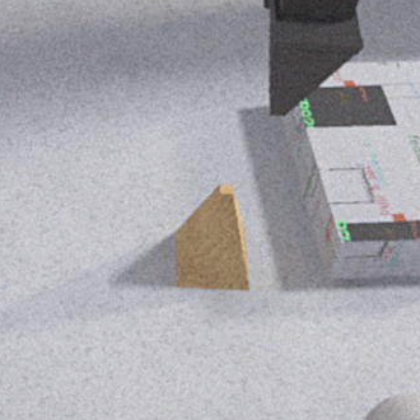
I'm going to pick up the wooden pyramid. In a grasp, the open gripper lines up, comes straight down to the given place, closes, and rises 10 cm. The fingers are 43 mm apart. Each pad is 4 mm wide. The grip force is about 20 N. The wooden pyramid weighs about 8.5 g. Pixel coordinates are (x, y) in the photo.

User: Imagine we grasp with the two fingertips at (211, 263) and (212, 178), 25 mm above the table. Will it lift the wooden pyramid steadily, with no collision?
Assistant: Yes.
